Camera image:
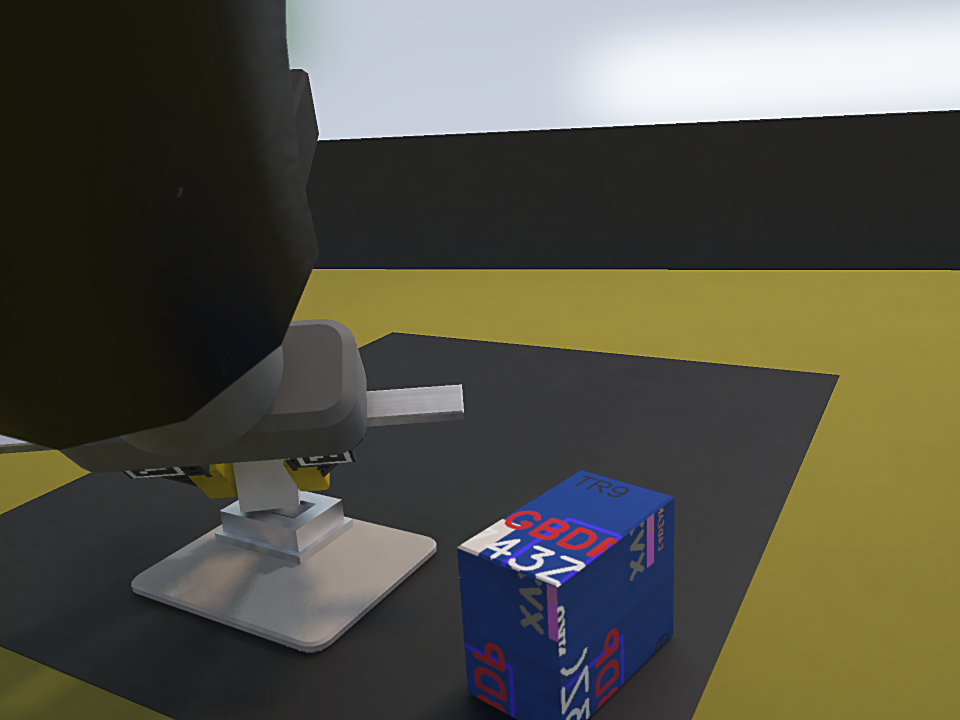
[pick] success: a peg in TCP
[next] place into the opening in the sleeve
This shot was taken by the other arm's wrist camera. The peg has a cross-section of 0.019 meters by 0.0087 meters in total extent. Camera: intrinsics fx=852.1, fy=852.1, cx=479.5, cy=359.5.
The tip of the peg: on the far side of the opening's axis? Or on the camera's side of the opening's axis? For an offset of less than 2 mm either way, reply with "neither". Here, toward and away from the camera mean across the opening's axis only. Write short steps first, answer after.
Lower end at (271, 503), opening at (281, 505)
Gap along the axis ≈ 1.4 mm
Pushed straight in, it lands at (272, 507)
Its miss has a component of 0.3 px towards the camera
Scale that way ≈ 1.3 px/mm
Offset = 0.3 / 1.3 = 0.2 mm
Answer: neither
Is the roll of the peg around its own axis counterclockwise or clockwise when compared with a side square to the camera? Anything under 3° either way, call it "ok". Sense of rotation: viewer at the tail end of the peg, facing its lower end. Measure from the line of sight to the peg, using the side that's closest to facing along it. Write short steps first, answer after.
Across its lower end, its midline runs from (242, 506) to (300, 500)
Square to the camera, that would run from (242, 508) to (300, 498)
So it's rolled about 9° clockwise
Answer: clockwise
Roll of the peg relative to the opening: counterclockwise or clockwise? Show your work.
Across its lower end, its midline runs from (242, 506) to (300, 500)
Matched to the opening, that would run from (250, 498) to (293, 508)
So it's rolled about 38° counterclockwise
Answer: counterclockwise
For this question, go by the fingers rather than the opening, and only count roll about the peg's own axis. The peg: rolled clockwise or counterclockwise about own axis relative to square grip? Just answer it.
counterclockwise
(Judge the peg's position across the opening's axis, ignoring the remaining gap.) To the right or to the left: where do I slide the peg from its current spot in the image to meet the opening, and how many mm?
To the right, 3.0 mm
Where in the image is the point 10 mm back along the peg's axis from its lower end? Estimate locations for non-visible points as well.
(267, 475)
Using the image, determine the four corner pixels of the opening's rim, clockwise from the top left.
(250, 505), (268, 494), (312, 504), (294, 516)
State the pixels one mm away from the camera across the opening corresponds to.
1.3
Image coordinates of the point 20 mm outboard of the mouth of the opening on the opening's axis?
(273, 450)
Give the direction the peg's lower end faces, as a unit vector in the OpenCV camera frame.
[0.06, 0.95, 0.30]
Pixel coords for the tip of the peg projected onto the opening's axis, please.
(280, 501)
